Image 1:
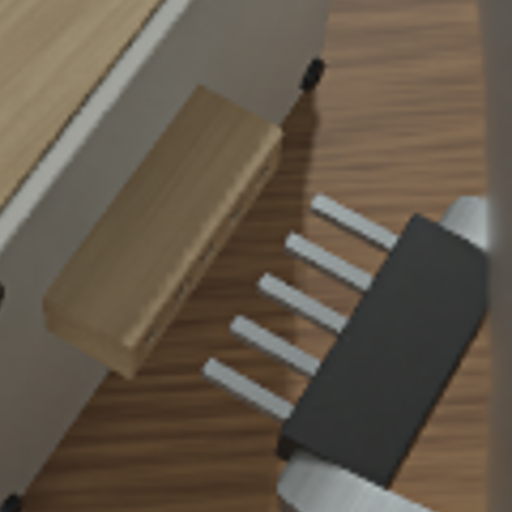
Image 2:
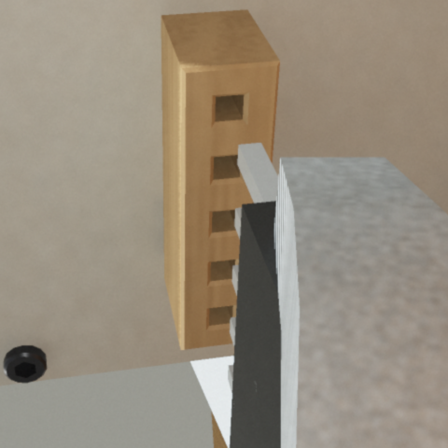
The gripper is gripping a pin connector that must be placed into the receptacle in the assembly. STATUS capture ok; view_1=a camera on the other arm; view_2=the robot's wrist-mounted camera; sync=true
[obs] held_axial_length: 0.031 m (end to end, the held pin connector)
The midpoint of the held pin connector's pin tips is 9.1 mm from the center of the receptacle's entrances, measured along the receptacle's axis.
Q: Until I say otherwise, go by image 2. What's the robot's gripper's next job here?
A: It's lined up and straight, so guide it straight in.

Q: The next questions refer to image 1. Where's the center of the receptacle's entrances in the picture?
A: [209, 252]

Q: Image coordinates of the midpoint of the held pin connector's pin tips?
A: [261, 283]

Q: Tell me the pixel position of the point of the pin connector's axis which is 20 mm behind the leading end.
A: [380, 349]

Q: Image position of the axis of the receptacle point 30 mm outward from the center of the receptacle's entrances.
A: [385, 352]

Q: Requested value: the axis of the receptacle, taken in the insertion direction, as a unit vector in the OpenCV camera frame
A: [-0.85, -0.45, 0.27]

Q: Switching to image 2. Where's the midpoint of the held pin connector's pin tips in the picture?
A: [242, 272]

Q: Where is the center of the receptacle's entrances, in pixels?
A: [225, 223]

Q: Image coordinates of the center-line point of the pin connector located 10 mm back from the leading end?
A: [265, 335]

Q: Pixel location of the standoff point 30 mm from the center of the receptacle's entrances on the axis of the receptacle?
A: [296, 420]

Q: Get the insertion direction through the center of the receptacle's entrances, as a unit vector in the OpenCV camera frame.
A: [-0.17, -0.53, 0.83]

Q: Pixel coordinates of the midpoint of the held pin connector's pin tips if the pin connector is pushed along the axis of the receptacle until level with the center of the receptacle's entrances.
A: [225, 224]

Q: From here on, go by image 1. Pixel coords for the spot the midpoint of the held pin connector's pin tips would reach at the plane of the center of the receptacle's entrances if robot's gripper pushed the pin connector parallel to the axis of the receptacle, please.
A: [209, 253]
